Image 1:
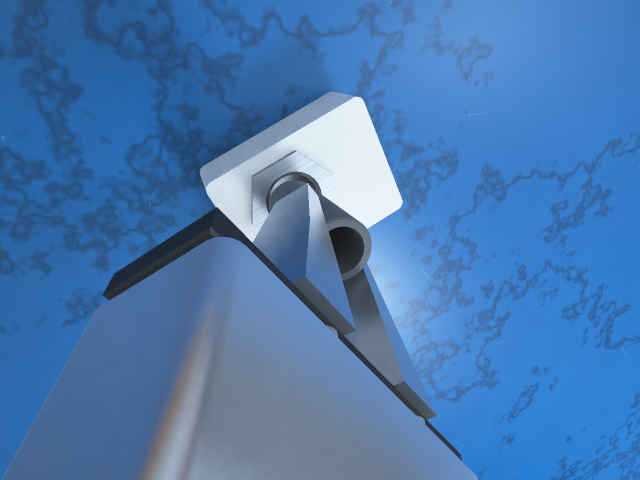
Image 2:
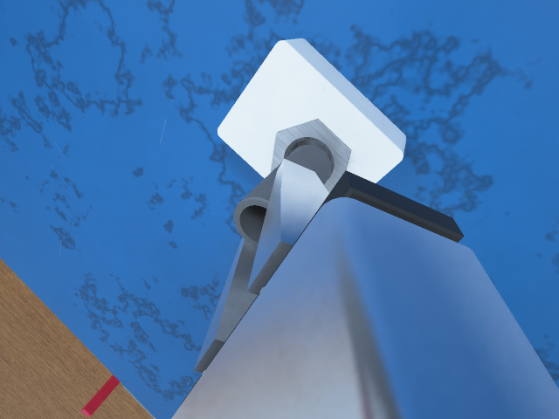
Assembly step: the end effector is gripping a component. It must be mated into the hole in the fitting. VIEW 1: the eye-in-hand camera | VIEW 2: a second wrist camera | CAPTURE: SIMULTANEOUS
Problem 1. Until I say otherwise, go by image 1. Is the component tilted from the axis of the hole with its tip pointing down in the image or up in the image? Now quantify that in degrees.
4° down
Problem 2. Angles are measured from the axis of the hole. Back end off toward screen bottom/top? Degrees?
Toward screen top, 4°
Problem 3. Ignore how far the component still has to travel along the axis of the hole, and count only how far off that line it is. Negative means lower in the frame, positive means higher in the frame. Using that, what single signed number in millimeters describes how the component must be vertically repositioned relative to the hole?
+1 mm
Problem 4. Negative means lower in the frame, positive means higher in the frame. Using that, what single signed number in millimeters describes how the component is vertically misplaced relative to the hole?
-1 mm
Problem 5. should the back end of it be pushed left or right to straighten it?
right
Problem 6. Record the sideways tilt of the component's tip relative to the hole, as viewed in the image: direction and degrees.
Right, 2°
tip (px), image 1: (293, 204)
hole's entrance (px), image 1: (294, 200)
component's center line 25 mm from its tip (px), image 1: (312, 223)
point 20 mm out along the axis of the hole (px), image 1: (311, 217)
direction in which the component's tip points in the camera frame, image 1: [-0.29, -0.33, 0.90]
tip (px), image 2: (309, 166)
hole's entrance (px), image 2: (308, 162)
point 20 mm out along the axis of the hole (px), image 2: (294, 178)
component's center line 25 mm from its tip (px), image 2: (289, 190)
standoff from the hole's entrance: 2 mm
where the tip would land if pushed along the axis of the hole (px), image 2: (311, 164)
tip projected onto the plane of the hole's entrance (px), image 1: (291, 203)
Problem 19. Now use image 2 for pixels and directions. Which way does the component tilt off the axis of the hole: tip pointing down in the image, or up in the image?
up
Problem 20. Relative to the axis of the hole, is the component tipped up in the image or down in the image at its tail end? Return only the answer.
down
